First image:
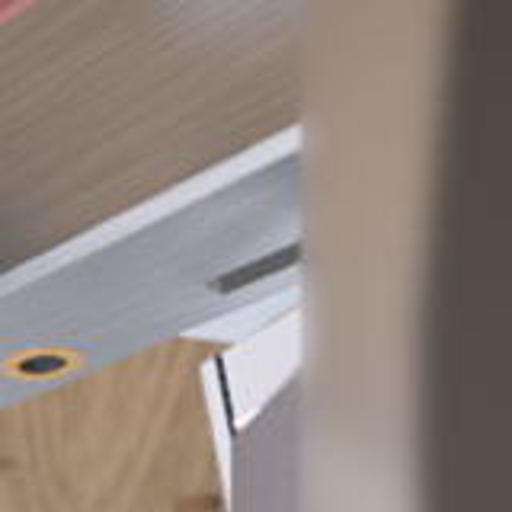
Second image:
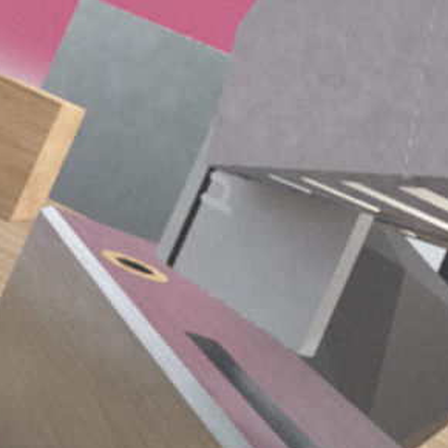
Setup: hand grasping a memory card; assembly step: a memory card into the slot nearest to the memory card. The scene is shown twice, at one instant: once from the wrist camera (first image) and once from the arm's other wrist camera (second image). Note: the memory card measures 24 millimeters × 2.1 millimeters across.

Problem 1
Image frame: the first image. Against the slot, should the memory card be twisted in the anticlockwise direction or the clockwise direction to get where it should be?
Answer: clockwise
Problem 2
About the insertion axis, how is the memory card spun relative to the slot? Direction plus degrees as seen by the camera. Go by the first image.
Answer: CCW 17°
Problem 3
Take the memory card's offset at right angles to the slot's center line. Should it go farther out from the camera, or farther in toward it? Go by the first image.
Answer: Farther in toward the camera, 4 mm.
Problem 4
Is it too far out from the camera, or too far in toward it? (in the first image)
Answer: Too far out from the camera, 4 mm.
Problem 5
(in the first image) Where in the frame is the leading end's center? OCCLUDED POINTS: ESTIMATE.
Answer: x=280, y=321
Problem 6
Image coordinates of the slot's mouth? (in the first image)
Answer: x=321, y=242
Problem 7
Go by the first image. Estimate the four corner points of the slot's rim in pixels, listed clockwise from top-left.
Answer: x=202, y=283, x=438, y=178, x=451, y=196, x=223, y=295
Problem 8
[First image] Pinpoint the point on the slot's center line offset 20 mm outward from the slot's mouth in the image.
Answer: x=364, y=427
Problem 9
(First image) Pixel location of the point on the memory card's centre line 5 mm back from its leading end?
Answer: x=289, y=365
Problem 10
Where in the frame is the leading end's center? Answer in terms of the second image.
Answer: x=225, y=302
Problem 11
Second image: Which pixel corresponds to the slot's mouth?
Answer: x=248, y=387
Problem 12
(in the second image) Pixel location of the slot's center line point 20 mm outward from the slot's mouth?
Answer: x=332, y=195
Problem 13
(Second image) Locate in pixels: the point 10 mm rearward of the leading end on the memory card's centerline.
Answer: x=265, y=212
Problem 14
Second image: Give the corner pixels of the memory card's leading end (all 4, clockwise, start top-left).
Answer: x=153, y=256, x=166, y=260, x=312, y=358, x=297, y=355
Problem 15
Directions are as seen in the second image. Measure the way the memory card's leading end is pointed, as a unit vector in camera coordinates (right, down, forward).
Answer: [-0.41, 0.91, -0.03]
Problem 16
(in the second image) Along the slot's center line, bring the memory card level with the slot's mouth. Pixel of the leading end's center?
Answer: x=203, y=352
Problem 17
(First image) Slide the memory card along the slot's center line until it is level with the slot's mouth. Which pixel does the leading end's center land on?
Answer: x=270, y=274
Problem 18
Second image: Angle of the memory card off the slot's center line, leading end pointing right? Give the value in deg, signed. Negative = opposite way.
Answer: 0
